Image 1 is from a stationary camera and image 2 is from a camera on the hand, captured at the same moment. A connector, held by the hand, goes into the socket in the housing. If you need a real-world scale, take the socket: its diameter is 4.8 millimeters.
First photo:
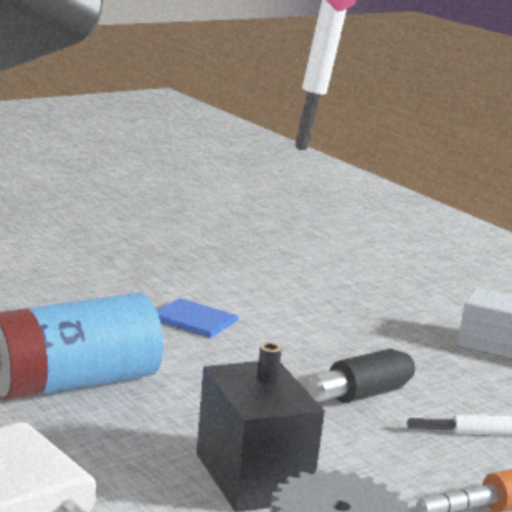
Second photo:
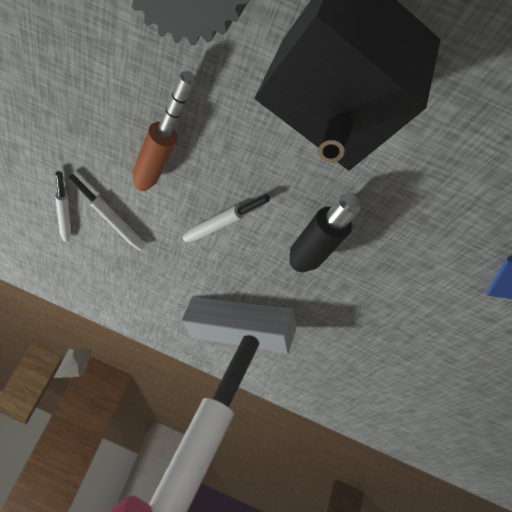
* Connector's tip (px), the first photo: [300, 148]
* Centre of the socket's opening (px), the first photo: [270, 346]
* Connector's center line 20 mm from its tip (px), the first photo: [315, 83]
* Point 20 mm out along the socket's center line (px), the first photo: [277, 290]
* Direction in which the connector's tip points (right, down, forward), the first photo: [-0.18, 0.85, 0.49]
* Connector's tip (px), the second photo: [252, 338]
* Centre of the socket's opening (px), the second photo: [331, 151]
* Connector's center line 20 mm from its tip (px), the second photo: [214, 415]
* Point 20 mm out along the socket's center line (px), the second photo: [314, 199]
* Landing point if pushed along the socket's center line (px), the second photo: [320, 148]
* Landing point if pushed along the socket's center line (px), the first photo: [277, 350]

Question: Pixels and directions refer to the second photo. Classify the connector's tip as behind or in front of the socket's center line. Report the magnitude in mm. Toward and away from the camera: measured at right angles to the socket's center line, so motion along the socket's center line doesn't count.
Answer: 0.2 mm in front

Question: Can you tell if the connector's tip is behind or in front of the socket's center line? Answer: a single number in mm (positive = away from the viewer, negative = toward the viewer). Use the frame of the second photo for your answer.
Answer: -0.2

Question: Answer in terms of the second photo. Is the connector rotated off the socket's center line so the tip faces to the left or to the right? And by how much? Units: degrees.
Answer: 6 degrees right

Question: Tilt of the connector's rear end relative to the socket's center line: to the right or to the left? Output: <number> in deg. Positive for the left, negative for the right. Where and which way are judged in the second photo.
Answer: +6

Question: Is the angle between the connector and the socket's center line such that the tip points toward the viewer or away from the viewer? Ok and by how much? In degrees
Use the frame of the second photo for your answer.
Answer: 3 degrees toward

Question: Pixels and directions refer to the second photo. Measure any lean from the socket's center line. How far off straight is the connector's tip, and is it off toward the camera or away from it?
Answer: 3°, toward the camera

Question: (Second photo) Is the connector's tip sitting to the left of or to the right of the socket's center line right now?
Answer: Left

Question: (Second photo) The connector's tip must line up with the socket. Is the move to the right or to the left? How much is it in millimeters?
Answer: 3.2 mm right

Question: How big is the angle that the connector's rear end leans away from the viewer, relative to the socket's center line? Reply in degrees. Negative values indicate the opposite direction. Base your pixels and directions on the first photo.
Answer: -1

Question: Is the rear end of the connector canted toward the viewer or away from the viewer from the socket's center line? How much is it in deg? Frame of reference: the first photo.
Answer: 1 degree toward

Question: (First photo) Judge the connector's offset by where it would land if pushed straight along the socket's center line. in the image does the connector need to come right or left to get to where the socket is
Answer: left

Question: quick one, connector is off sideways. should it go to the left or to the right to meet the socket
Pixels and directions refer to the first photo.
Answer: to the left
